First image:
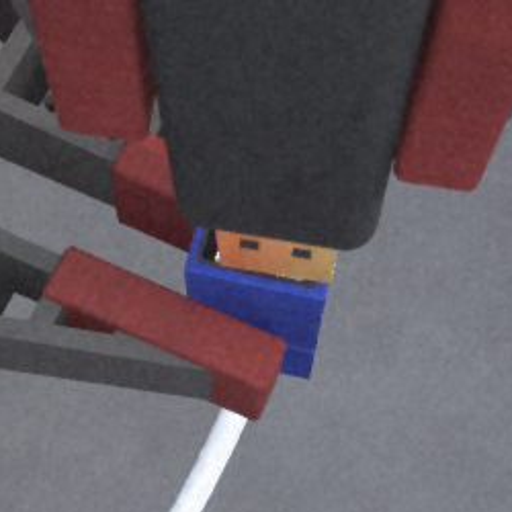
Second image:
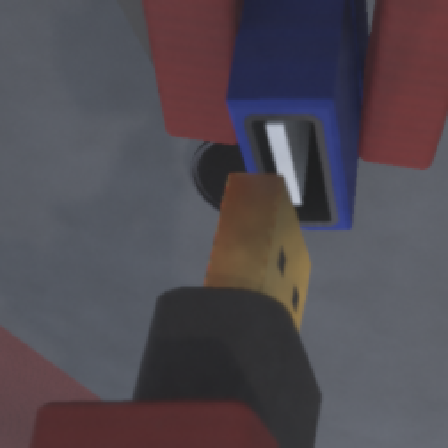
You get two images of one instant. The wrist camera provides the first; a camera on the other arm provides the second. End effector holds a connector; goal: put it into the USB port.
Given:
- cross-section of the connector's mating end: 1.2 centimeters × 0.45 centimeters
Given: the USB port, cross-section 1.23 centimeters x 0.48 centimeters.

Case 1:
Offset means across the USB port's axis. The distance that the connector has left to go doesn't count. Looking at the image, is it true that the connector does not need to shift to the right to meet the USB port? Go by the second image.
No

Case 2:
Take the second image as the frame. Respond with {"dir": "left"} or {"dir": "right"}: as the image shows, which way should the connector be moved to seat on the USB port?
{"dir": "right"}

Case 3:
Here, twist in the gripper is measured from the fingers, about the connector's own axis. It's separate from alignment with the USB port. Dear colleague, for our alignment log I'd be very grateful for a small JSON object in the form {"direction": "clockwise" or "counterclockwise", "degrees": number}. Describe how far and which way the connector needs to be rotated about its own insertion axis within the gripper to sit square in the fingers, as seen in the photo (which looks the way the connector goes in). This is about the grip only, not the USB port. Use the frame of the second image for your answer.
{"direction": "counterclockwise", "degrees": 3}

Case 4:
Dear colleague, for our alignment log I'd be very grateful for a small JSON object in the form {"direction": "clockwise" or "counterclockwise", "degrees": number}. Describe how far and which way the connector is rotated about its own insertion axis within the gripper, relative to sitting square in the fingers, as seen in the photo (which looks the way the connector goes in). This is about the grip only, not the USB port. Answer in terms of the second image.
{"direction": "clockwise", "degrees": 3}

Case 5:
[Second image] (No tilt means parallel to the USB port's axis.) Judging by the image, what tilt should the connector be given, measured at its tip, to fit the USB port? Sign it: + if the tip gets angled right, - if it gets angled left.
-3°

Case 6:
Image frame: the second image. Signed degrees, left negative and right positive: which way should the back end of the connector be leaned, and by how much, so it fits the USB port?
+3°

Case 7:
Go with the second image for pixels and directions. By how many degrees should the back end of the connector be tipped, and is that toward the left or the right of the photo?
3°, toward the right.

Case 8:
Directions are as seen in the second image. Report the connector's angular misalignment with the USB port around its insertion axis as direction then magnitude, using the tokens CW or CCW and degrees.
CCW 2

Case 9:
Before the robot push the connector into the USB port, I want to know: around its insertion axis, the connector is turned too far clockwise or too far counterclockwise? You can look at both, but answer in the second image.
Too far counterclockwise

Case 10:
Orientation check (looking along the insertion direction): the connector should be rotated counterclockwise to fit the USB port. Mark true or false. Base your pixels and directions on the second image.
False

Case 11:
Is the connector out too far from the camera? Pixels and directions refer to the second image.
Yes
